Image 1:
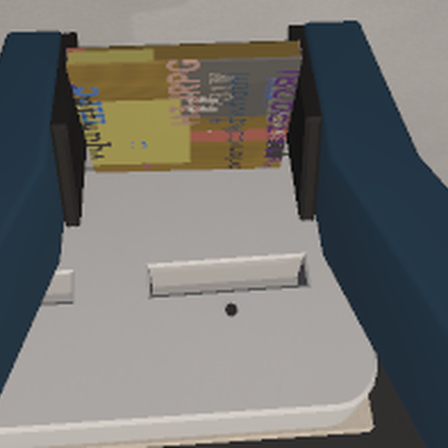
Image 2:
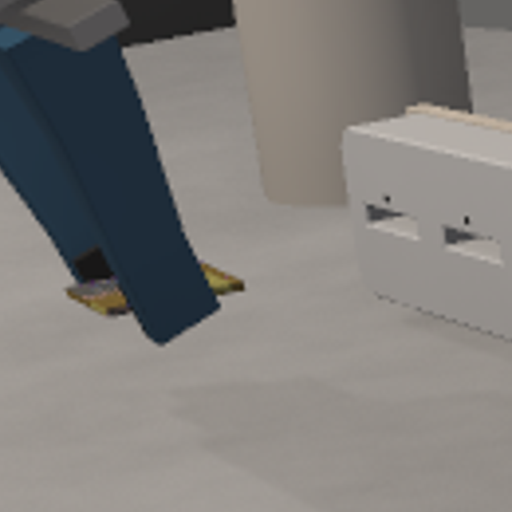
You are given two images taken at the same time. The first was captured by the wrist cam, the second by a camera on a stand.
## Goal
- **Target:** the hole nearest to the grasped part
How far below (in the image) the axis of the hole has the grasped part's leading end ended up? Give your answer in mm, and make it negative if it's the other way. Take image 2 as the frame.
4
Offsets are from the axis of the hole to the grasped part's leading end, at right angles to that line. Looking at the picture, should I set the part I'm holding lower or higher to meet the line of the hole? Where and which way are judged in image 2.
higher
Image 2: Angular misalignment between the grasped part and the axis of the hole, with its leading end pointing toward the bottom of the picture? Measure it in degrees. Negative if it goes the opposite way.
1
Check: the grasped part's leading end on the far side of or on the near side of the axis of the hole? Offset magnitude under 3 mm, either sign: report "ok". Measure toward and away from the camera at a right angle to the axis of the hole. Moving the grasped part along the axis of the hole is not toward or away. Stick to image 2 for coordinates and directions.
Near side
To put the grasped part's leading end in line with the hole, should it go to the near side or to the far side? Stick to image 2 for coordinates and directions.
Far side
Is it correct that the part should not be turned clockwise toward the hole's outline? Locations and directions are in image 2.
Yes
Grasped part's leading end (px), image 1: (187, 162)
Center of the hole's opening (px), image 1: (227, 275)
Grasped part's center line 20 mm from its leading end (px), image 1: (184, 100)
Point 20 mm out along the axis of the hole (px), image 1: (230, 238)
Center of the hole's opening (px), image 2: (390, 221)
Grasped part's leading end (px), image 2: (223, 275)
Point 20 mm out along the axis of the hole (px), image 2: (312, 238)
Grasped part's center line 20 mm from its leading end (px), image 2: (138, 292)
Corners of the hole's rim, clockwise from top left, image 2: (364, 205), (415, 219), (417, 238), (367, 223)
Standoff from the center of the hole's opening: 45 mm
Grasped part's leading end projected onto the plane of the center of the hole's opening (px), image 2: (403, 235)
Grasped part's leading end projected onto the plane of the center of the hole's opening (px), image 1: (190, 262)
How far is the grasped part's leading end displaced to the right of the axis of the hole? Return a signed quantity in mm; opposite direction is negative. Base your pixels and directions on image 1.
-6
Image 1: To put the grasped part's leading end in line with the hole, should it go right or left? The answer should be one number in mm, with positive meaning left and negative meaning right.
-6
